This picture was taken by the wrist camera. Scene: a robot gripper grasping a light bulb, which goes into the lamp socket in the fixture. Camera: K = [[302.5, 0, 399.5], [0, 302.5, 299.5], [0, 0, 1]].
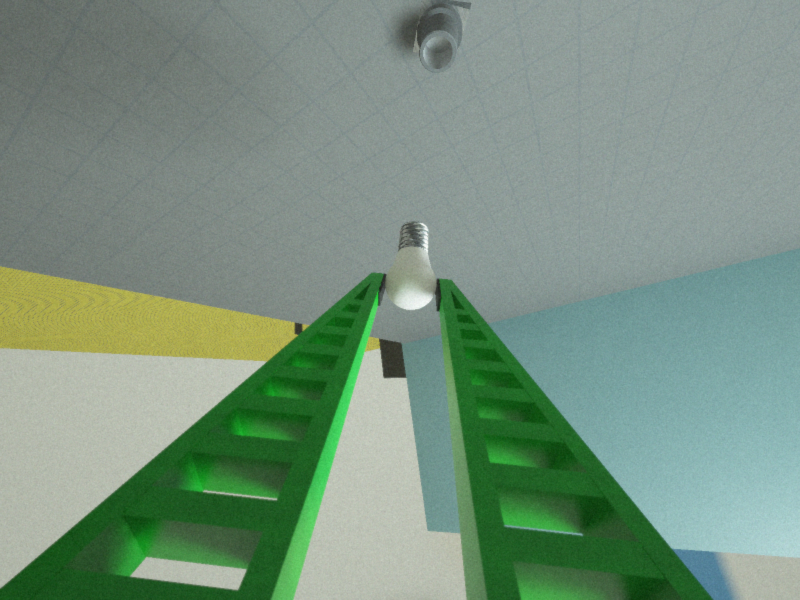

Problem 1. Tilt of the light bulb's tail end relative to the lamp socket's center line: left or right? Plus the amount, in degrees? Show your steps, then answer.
Leading end at (414, 229)
30 mm back along its center line: (409, 297)
If it were straight, that would be at (407, 297)
The difference has a component of 1.9 px right
At about 2.69 px/mm, that's 1.9 / 2.69 = 0.7 mm
Its tail end leans asin(0.7 / 30) = 1° that way, so its leading end points left
=> 1° right

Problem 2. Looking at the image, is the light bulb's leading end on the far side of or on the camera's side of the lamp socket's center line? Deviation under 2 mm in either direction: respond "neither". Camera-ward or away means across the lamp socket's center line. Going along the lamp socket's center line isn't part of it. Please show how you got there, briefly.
Leading end at (414, 229), lamp socket at (437, 53)
Gap along the axis ≈ 86.6 mm
Pushed straight in, it lands at (428, 85)
Its miss has a component of 32.2 px away from the camera
Scale that way ≈ 2.2 px/mm
Offset = 32.2 / 2.2 = 14.6 mm
=> far side

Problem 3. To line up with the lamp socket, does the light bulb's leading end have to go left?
no
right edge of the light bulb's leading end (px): (428, 230)
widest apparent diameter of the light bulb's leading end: 28 px
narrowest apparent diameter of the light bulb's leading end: 17 px
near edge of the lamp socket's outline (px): (439, 36)
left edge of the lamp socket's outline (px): (423, 52)
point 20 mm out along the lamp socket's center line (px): (435, 82)
